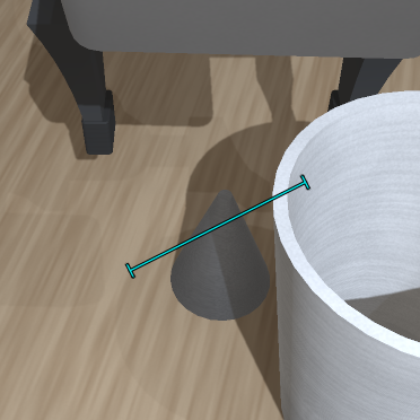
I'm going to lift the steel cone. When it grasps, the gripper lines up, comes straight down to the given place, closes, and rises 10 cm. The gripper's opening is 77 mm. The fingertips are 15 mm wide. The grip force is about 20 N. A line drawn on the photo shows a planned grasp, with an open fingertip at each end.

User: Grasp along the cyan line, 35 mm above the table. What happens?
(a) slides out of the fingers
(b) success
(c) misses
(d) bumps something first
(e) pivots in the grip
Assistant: b
